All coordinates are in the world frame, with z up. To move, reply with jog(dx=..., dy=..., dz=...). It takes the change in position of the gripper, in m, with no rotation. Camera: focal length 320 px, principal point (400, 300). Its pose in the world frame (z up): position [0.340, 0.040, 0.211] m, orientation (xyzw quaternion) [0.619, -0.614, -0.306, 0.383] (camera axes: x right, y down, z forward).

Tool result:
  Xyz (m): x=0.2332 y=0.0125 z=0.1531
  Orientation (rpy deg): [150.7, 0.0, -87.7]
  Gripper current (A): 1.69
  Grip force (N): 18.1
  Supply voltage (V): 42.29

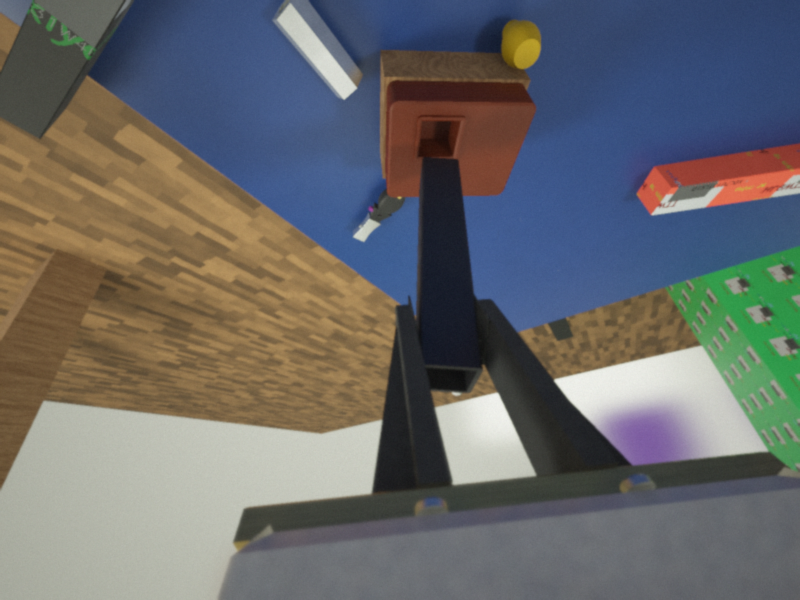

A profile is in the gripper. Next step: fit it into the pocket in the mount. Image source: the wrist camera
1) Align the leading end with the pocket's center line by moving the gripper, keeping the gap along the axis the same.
jog(dx=0.0077, dy=-0.0022, dz=0.0000)
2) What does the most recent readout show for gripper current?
1.69 A
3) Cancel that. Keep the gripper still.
jog(dx=0.0000, dy=0.0000, dz=0.0000)
